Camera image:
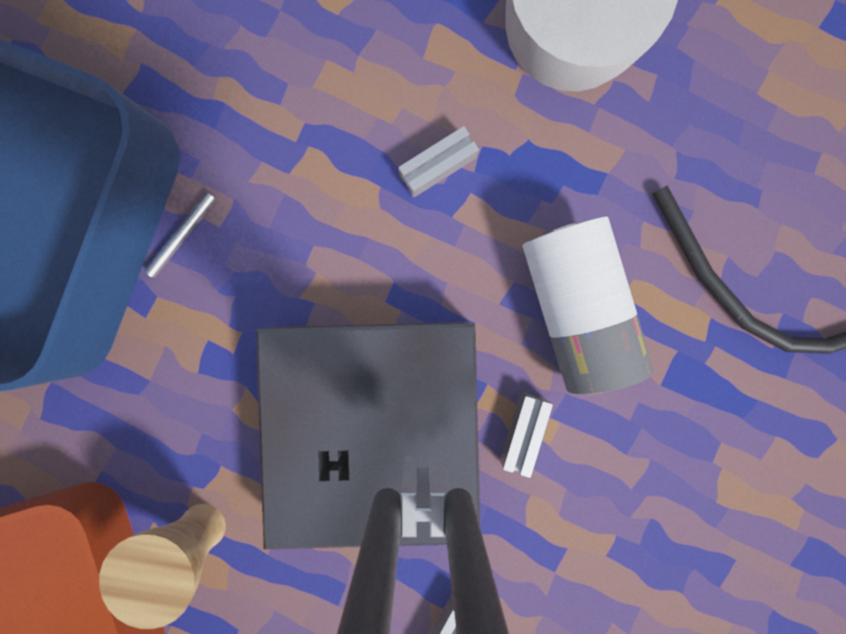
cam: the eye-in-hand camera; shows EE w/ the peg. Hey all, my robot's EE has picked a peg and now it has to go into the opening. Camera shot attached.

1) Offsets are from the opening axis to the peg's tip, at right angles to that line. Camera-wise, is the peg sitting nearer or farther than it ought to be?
nearer
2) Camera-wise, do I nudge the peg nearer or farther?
farther
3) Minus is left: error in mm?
30 mm
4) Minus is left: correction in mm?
-30 mm
